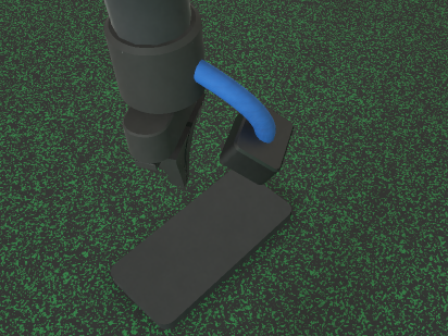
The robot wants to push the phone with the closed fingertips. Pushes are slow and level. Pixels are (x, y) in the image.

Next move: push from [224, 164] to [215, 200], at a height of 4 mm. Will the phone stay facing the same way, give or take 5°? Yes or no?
No
